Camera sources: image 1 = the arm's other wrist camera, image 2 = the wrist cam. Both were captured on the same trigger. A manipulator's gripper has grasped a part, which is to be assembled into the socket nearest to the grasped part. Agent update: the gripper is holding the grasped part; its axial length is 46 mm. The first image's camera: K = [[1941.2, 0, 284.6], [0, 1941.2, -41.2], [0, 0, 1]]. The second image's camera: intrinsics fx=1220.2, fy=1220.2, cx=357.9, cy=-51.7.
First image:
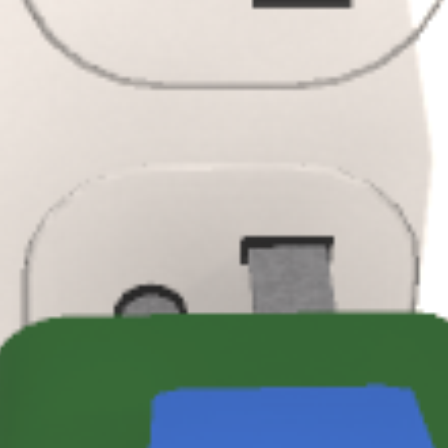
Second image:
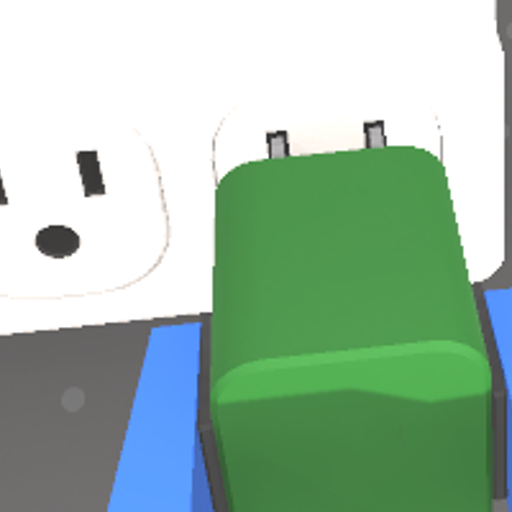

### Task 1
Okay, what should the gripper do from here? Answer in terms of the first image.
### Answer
It's lined up and straight, so guide it straight in.
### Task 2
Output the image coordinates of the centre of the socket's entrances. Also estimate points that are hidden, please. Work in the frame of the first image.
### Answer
(221, 311)
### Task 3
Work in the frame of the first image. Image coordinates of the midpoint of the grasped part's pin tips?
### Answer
(221, 313)
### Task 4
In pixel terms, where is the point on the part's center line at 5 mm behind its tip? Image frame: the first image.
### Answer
(224, 353)
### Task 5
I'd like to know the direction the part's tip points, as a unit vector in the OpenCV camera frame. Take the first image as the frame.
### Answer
[-0.08, -0.50, 0.86]
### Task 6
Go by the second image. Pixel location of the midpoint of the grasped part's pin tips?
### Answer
(330, 179)
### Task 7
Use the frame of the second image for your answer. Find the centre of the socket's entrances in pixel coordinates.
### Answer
(330, 179)
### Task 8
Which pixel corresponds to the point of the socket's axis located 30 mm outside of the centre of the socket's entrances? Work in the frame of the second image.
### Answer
(347, 356)
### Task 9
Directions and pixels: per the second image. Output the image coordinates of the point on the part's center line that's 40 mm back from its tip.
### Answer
(355, 432)
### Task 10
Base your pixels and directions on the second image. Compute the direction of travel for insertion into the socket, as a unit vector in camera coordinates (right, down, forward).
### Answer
[-0.08, -0.50, 0.86]
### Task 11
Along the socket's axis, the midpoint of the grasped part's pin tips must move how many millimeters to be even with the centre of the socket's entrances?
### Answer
0.2 mm
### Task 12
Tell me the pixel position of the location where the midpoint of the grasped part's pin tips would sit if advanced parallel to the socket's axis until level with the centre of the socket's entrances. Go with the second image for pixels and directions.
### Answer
(330, 178)
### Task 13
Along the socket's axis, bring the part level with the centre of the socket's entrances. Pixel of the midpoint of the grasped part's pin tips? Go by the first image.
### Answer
(221, 311)
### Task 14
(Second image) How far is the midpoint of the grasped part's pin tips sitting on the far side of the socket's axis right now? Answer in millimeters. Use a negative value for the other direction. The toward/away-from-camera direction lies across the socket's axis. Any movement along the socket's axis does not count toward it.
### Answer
0.0
